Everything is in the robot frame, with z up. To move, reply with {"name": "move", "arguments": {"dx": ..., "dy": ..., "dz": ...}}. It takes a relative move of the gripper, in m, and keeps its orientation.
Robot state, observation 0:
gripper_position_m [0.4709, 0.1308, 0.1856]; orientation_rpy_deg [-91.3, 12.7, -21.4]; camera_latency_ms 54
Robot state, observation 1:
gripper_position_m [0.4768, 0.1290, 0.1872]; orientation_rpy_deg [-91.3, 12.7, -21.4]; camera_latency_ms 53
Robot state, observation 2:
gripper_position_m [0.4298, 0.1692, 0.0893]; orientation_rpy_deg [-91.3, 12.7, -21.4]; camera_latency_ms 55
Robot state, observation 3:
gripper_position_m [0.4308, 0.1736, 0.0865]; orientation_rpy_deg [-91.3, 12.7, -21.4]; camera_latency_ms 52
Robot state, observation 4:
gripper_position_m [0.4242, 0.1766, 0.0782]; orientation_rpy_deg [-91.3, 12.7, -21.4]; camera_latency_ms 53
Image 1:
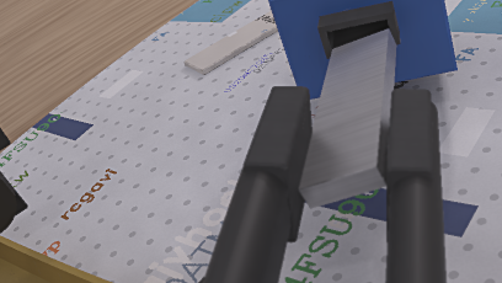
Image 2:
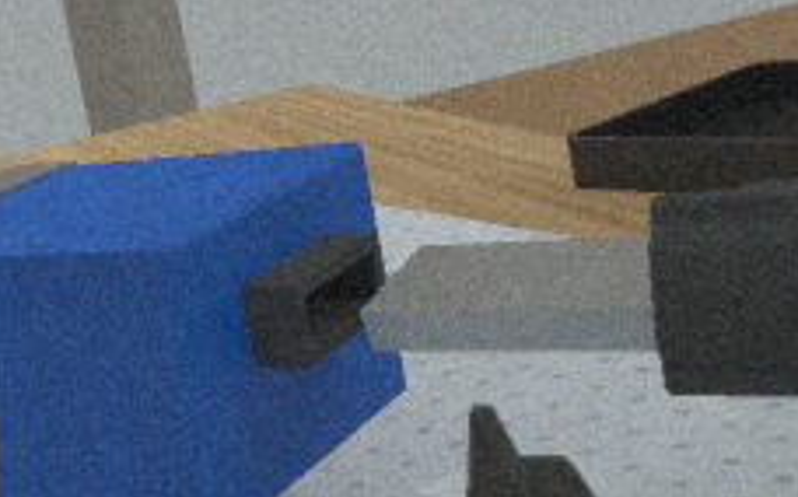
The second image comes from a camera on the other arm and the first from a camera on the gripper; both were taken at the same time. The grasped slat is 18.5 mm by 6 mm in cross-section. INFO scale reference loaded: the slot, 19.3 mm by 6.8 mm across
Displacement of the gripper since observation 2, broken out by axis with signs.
[-0.0056, 0.0074, -0.0111]

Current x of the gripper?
0.4242 m

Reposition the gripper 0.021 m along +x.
{"name": "move", "arguments": {"dx": 0.0210, "dy": 0.0000, "dz": 0.0000}}
